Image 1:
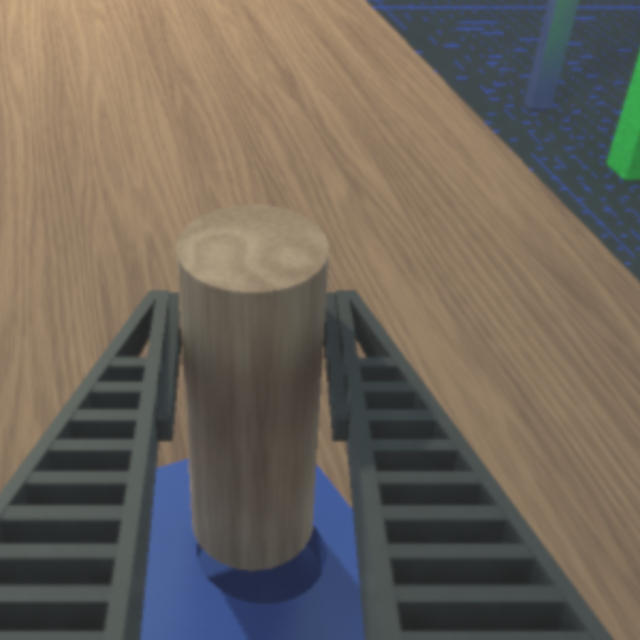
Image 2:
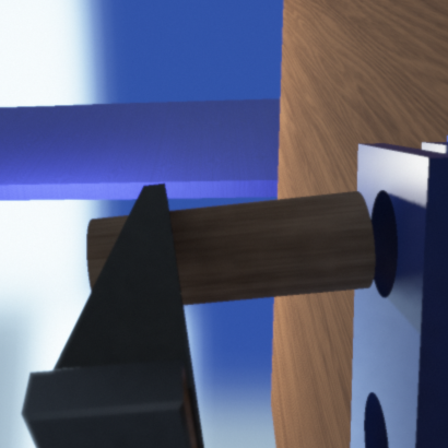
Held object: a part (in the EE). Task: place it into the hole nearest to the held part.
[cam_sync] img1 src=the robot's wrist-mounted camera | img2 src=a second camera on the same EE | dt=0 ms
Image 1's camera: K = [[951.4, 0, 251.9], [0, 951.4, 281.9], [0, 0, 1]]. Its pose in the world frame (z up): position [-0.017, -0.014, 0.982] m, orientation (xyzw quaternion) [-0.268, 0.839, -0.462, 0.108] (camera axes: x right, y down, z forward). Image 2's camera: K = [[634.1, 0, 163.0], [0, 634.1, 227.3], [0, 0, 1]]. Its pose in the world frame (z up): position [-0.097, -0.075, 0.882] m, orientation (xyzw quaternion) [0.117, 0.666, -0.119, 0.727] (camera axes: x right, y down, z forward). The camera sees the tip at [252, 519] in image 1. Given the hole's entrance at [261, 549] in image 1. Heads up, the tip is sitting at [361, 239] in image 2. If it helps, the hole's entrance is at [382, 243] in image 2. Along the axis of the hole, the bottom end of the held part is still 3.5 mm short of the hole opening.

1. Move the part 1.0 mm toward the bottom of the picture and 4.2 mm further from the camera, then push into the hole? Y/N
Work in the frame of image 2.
No. That move goes the wrong way. Swing the part's rear end 5 degrees toward the top of the picture, pivoting on its tip. Move the part 1.0 mm toward the bottom of the picture and 4.2 mm nearer to the camera. Then slide it straight in.
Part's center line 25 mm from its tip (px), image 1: [252, 422]
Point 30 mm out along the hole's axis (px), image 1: [274, 425]
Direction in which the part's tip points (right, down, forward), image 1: [0.00, 0.80, 0.60]
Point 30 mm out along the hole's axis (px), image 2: [244, 245]
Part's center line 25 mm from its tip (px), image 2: [250, 250]
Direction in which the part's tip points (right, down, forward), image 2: [0.99, -0.10, -0.08]
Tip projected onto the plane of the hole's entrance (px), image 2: [377, 239]
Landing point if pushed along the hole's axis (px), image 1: [251, 532]
